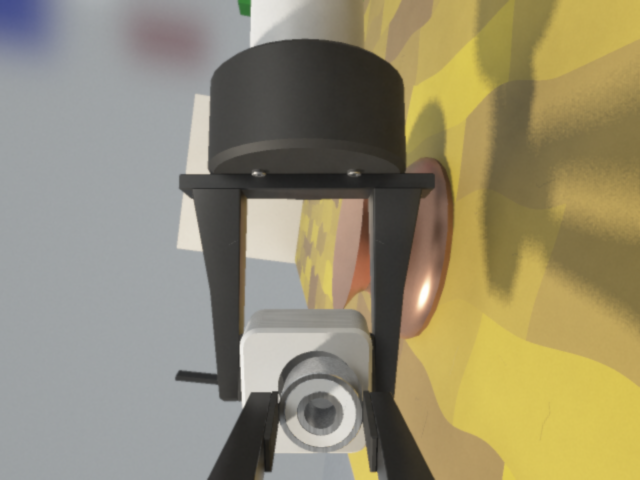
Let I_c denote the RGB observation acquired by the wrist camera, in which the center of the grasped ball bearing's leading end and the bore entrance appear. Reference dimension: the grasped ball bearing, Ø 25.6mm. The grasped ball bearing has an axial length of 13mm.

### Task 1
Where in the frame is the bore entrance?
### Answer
[316, 386]
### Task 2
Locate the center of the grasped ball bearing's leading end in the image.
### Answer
[322, 394]
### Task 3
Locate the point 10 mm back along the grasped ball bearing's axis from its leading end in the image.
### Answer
[320, 409]
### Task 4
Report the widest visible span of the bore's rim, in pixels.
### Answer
78 px
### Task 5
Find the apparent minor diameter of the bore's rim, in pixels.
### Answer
71 px
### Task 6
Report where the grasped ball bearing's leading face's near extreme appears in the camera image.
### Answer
[322, 356]
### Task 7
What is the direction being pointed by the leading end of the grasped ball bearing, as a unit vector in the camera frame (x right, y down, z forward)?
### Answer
[0.06, -0.13, 0.99]
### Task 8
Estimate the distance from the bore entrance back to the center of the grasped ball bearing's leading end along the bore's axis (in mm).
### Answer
3.6 mm
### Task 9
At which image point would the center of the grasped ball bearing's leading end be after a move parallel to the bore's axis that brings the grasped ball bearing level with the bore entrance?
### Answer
[322, 388]
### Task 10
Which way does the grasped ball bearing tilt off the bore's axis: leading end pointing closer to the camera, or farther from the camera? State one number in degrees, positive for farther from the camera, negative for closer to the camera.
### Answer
+5
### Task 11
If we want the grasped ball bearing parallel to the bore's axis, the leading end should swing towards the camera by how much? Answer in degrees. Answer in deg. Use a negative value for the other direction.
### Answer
+5
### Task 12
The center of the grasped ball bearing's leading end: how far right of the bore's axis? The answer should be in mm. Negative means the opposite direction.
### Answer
+1.9
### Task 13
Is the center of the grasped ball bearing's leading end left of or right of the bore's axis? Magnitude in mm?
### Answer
Right, 1.9 mm
